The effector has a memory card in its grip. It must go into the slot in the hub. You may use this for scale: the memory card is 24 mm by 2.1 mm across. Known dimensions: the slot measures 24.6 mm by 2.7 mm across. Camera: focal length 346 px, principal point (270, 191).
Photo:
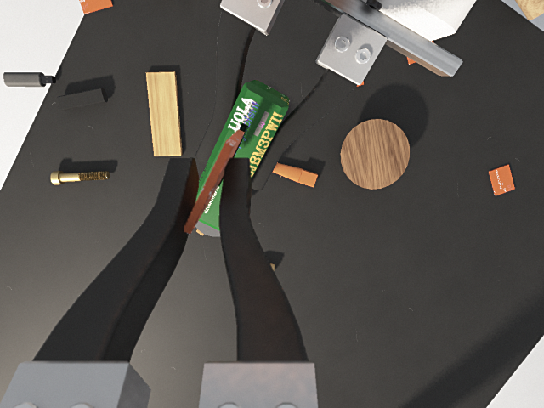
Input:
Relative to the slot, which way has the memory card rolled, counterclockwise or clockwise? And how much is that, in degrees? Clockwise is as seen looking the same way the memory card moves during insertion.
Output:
0 degrees
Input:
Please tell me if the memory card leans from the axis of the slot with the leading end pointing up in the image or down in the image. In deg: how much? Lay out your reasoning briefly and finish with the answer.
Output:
Leading end at (225, 164)
30 mm back along its center line: (208, 187)
If it were straight, that would be at (201, 197)
The difference has a component of 10.1 px up in the image
At about 3.97 px/mm, that's 10.1 / 3.97 = 2.5 mm
Its tail end leans asin(2.5 / 30) = 5° that way, so its leading end points down in the image
=> Down, 5 degrees
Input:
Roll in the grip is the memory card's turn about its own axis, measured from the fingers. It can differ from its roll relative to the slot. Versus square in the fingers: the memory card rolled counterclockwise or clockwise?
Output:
Clockwise
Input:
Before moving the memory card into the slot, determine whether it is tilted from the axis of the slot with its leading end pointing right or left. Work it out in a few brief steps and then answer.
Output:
Leading end at (225, 164)
30 mm back along its center line: (208, 187)
If it were straight, that would be at (201, 197)
The difference has a component of 7.4 px right
At about 4.16 px/mm, that's 7.4 / 4.16 = 1.8 mm
Its tail end leans asin(1.8 / 30) = 3° that way, so its leading end points left
=> Left
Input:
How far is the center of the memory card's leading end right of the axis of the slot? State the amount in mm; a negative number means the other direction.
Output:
+0.2
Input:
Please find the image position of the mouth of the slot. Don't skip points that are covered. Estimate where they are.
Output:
(230, 155)
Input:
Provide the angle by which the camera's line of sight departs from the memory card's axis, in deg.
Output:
13 degrees
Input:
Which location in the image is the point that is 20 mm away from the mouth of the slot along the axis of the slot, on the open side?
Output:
(219, 172)
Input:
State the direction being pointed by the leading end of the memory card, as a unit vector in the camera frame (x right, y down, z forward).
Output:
[0.00, -0.26, 0.97]
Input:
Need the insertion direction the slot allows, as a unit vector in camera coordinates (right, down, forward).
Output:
[0.06, -0.34, 0.94]
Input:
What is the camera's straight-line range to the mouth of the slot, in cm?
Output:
12.3 cm
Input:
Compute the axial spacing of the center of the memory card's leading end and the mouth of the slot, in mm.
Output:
11.6 mm
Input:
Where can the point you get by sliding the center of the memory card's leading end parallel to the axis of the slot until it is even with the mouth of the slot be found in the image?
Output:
(231, 155)
